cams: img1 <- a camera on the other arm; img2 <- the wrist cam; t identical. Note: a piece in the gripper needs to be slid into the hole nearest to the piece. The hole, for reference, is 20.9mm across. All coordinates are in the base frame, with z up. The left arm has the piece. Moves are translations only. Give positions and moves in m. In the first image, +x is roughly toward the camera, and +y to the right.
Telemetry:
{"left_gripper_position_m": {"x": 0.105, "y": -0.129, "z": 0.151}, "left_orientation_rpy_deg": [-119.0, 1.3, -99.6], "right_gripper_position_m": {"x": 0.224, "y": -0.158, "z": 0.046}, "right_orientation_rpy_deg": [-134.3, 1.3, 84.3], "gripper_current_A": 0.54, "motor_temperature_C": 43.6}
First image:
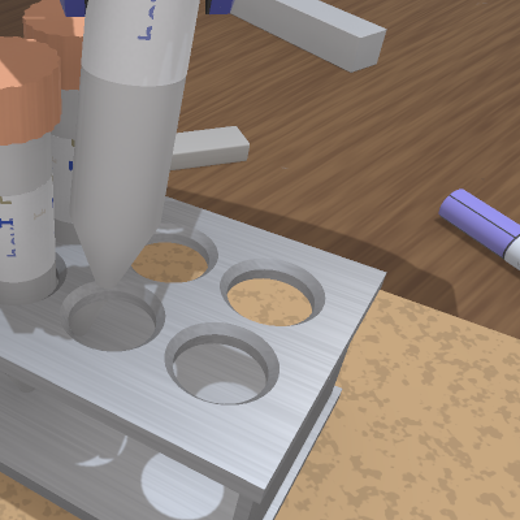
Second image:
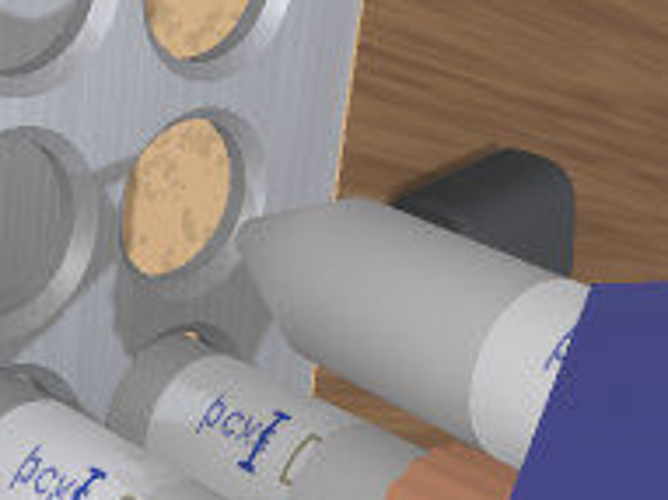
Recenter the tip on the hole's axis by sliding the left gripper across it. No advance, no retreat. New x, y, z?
{"x": 0.105, "y": -0.127, "z": 0.151}
